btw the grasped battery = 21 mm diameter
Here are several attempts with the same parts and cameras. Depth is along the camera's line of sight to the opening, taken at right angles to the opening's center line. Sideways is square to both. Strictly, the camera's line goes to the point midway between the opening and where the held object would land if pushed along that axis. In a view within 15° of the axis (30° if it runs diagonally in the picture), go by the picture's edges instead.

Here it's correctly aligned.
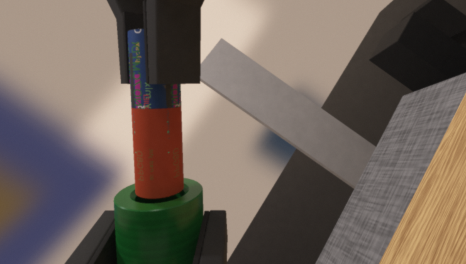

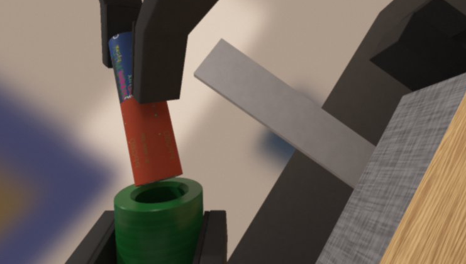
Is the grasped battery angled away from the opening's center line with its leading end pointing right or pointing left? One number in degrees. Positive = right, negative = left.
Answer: +9

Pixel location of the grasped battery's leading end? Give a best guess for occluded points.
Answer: (159, 180)

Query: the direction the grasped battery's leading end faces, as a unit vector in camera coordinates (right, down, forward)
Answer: [0.27, 0.95, -0.19]

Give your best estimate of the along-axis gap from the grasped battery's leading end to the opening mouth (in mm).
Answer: 5.0

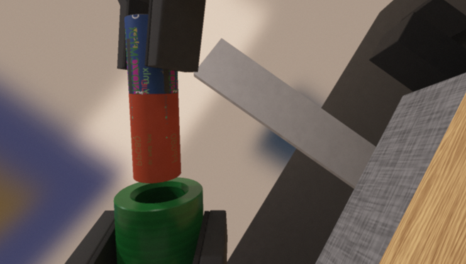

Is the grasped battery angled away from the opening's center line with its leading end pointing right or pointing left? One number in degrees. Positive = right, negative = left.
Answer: 0

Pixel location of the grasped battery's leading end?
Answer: (157, 175)

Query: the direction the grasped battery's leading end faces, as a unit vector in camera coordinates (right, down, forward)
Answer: [0.00, 0.99, 0.11]

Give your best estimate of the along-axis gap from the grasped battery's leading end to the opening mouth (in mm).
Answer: 6.7

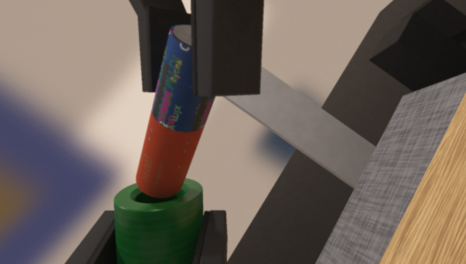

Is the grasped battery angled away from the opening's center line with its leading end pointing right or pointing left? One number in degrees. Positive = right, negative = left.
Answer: -12

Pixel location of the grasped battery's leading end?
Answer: (160, 179)

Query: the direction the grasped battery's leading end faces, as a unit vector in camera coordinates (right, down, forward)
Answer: [-0.37, 0.78, 0.50]

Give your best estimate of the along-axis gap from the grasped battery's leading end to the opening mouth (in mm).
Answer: 5.7

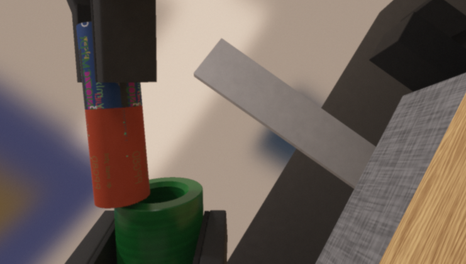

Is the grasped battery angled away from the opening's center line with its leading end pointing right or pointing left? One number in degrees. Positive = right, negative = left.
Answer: +2

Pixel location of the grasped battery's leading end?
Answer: (123, 198)

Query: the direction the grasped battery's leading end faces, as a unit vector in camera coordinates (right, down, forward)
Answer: [0.06, 1.00, 0.07]

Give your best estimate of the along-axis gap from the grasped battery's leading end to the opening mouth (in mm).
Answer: 1.5

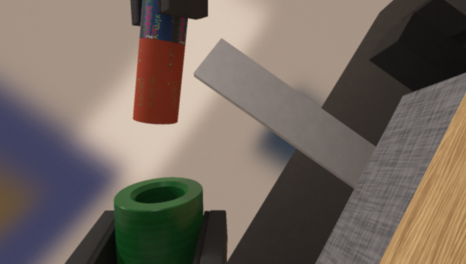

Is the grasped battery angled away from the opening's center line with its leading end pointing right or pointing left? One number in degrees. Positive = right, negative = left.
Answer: -7

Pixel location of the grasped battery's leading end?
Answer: (155, 120)

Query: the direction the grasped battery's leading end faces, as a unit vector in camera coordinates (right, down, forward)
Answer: [-0.13, 0.99, 0.11]

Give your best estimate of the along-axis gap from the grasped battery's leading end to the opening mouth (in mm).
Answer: 30.7

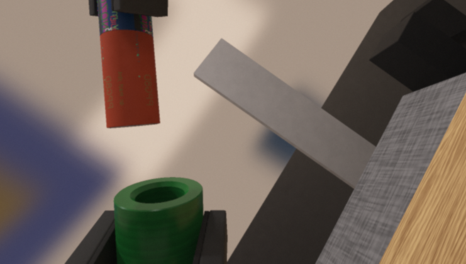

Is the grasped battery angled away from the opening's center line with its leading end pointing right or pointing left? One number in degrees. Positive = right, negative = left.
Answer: +2

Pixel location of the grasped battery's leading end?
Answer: (134, 126)

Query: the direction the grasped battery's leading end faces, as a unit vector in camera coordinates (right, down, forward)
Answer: [0.10, 0.99, -0.04]

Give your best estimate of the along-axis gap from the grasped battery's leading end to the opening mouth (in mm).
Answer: 31.0

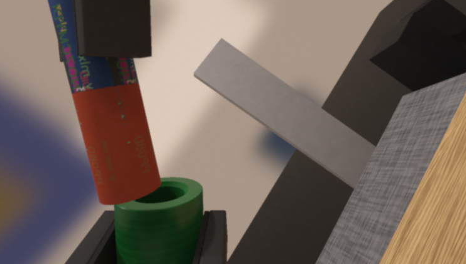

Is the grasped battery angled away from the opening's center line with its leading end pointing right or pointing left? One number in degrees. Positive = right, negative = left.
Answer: +10

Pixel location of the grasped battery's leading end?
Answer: (131, 191)

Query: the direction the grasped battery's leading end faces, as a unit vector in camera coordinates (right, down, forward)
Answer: [0.17, 0.98, 0.12]

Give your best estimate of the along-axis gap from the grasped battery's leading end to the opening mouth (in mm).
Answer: 10.0
